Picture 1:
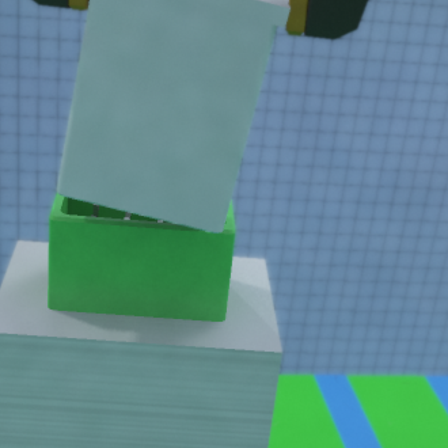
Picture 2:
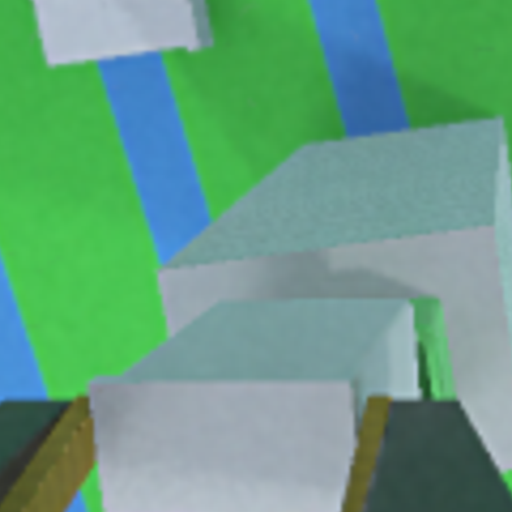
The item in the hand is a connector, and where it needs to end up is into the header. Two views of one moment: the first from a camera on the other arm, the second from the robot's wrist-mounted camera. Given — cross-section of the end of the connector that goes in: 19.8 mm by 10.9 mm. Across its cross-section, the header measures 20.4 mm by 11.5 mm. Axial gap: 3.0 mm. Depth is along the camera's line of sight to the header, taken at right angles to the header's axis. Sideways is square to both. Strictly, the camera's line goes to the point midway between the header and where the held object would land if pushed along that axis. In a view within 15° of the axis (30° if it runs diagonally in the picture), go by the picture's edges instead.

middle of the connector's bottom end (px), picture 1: (143, 199)
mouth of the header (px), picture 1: (144, 203)
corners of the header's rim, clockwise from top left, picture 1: (68, 181), (222, 193), (226, 227), (59, 214)
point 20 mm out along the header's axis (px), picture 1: (155, 44)
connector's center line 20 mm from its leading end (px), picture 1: (180, 33)
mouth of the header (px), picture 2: (330, 406)
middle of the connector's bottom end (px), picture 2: (316, 353)
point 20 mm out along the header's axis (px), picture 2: (300, 478)
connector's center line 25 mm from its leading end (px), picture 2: (229, 445)
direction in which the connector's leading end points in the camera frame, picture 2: [0.14, -0.26, 0.96]
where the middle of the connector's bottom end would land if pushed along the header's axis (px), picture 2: (320, 345)
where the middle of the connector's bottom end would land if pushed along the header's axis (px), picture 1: (142, 222)

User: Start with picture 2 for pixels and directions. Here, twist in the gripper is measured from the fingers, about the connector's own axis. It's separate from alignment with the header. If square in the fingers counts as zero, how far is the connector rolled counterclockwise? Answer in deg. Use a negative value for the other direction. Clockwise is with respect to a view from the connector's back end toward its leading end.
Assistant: 3

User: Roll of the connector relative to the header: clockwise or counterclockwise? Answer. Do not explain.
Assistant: clockwise

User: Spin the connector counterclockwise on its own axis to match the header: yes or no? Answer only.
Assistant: yes

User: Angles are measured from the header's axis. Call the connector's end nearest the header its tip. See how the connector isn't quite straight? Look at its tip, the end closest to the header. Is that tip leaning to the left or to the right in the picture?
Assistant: Right

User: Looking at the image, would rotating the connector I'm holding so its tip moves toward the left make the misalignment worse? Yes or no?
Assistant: No

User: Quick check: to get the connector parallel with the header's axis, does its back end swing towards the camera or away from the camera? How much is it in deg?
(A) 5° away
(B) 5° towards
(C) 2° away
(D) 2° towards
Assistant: B

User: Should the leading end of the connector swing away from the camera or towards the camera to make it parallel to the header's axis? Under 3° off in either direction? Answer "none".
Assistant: away

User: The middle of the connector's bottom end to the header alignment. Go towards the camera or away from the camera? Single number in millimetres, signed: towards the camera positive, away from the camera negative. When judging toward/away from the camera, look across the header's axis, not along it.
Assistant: -5.4

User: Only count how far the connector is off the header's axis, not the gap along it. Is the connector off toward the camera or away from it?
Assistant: toward

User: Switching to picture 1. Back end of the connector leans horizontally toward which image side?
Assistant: Right
